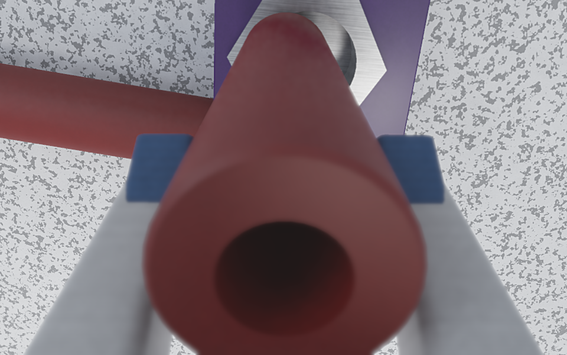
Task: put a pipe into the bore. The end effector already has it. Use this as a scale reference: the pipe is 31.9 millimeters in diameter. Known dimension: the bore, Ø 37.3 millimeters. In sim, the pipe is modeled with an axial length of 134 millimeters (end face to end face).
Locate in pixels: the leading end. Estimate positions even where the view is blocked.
[285, 57]

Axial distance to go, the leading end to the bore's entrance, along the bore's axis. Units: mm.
Hard to tell from nearly end-on: about 0 to 9 mm. A look from the side would settle it.

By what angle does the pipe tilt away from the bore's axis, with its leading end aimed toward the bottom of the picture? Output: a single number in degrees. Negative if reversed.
0

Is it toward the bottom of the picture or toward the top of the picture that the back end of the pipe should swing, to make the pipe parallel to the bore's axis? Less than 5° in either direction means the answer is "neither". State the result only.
neither

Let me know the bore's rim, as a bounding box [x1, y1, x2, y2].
[257, 11, 356, 111]

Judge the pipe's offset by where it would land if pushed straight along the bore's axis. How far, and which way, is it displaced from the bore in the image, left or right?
7.9 mm left

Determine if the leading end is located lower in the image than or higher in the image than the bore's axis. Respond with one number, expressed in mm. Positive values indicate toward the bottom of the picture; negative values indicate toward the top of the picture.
-2.5

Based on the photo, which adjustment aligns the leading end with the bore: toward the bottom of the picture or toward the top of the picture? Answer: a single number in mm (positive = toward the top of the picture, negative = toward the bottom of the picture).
-2.5

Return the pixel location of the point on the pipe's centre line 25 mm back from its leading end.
[285, 72]

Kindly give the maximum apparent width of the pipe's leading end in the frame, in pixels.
88

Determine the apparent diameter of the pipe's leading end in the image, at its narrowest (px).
86

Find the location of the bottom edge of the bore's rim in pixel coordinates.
[305, 111]

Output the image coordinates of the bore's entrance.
[306, 63]

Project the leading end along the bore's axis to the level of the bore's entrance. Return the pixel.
[285, 56]

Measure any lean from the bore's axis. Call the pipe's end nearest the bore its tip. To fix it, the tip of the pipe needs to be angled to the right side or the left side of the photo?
It needs to be angled to the right side.

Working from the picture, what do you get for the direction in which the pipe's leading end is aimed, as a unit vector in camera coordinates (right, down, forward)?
[0.00, -0.42, 0.91]

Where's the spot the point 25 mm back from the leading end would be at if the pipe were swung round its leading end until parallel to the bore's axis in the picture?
[282, 72]
